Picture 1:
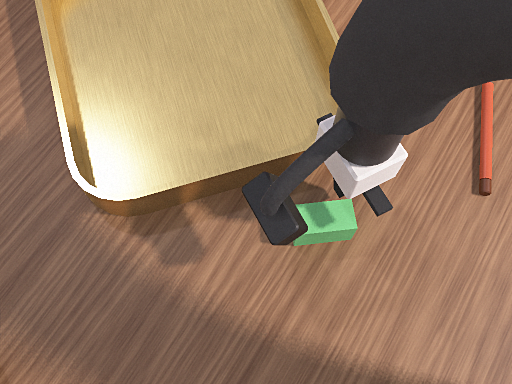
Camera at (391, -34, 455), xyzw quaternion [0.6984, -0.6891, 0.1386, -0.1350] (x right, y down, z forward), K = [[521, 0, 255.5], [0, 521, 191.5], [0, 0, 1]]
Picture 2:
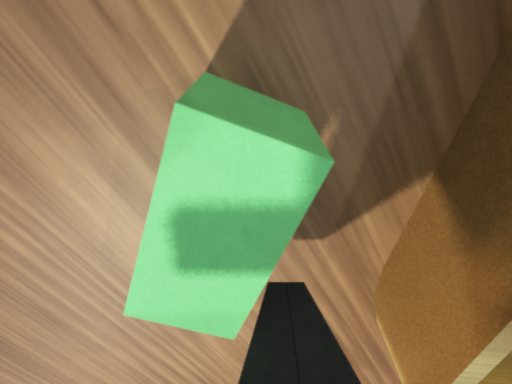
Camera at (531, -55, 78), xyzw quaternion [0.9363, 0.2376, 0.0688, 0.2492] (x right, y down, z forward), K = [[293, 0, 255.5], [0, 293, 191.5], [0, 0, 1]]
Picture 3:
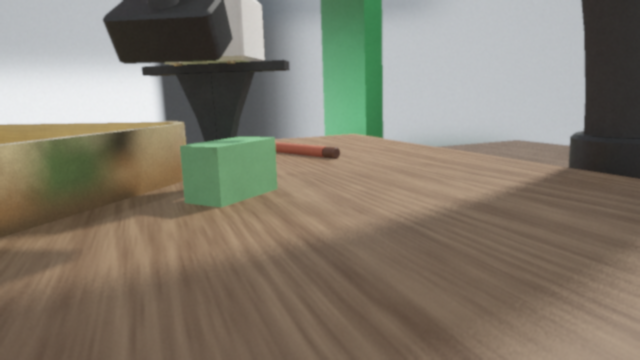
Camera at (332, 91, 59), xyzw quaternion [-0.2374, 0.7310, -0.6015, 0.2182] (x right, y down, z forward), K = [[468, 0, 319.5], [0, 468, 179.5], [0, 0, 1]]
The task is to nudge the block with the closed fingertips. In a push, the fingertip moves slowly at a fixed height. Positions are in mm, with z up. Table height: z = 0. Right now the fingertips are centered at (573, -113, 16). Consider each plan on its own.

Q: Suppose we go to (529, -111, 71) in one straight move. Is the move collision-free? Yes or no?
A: No

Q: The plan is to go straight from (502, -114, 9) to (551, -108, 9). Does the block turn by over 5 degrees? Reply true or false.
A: true

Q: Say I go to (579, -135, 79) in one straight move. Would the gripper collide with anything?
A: No.

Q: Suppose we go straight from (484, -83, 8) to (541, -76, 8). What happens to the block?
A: It slides, and turns clockwise by about 45° (seen from above).
